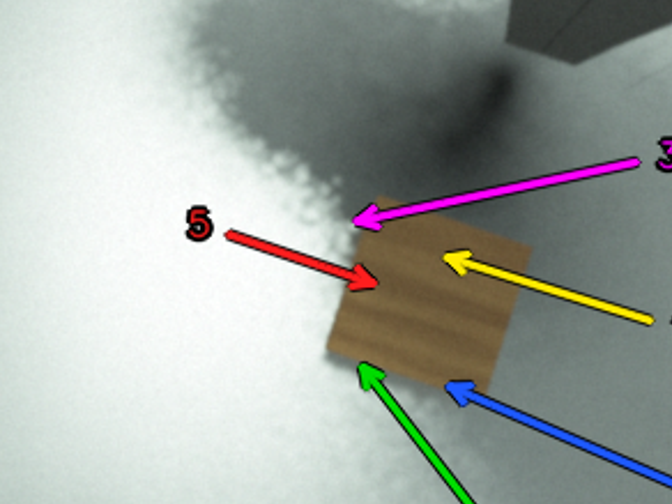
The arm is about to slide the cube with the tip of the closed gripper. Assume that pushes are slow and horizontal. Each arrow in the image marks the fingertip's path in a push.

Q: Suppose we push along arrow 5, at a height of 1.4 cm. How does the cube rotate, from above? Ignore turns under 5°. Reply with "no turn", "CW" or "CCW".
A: no turn

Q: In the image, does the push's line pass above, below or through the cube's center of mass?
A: Through it

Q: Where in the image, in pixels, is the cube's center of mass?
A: (422, 300)

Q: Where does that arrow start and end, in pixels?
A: From (229, 234) to (372, 283)
